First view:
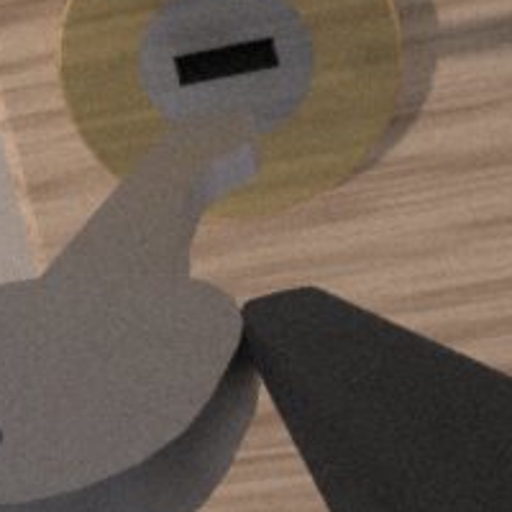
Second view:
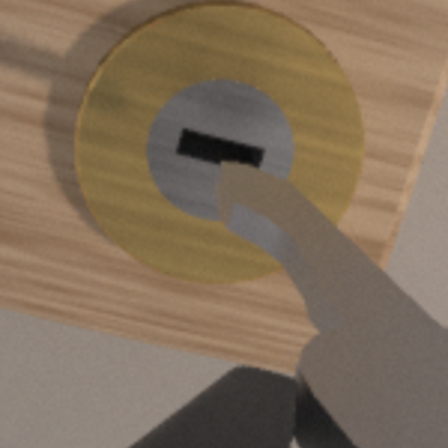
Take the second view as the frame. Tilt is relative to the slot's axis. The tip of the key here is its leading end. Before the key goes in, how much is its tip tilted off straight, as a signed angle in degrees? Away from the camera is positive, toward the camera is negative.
-9.2°
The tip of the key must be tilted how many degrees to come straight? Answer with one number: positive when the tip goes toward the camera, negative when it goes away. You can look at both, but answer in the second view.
-9.2°
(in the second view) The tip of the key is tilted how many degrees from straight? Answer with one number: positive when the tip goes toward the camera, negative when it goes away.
+9.2°
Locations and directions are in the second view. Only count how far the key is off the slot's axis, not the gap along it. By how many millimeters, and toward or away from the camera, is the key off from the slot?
1.1 mm toward the camera.
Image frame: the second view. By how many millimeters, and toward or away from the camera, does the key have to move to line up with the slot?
1.1 mm away from the camera.
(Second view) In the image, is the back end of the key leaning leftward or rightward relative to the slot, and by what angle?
Rightward, 16.3°
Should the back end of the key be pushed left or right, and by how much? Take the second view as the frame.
Left, 16.3°
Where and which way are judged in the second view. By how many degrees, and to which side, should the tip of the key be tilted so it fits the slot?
16.3° to the right
